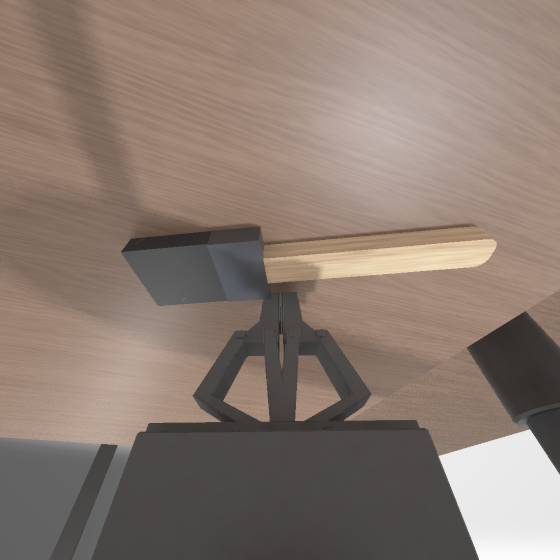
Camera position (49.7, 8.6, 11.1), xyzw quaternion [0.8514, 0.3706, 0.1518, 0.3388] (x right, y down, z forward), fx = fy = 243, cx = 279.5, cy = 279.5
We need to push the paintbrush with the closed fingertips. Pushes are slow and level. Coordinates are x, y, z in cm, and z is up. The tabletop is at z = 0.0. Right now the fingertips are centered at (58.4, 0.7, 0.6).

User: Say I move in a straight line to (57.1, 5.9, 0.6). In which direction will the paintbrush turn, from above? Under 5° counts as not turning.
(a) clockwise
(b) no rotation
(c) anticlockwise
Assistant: c

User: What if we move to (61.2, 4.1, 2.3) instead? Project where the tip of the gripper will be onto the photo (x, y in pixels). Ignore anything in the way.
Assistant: (355, 318)
